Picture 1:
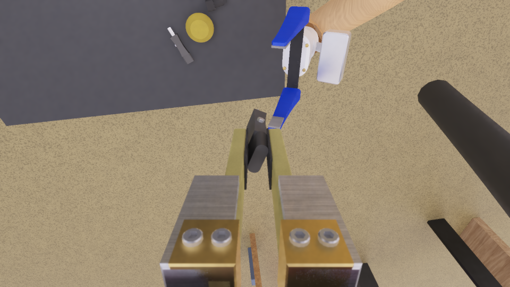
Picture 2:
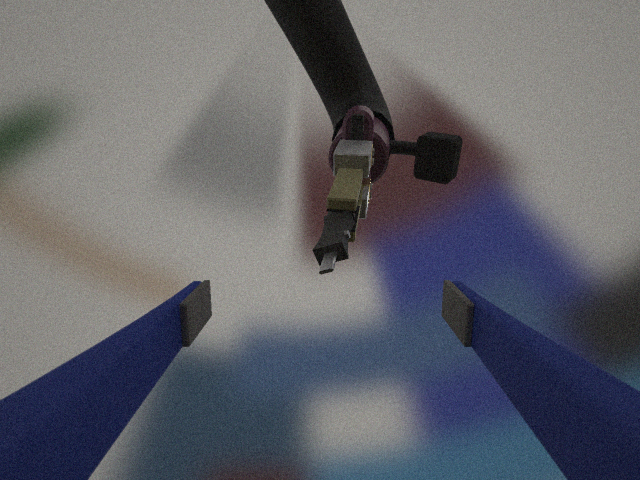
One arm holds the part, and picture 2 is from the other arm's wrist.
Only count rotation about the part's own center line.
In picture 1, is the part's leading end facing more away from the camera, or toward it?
away
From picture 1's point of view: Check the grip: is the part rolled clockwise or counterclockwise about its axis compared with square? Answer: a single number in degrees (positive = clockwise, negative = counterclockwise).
22
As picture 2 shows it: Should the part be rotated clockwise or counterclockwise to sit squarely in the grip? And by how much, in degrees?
22° clockwise
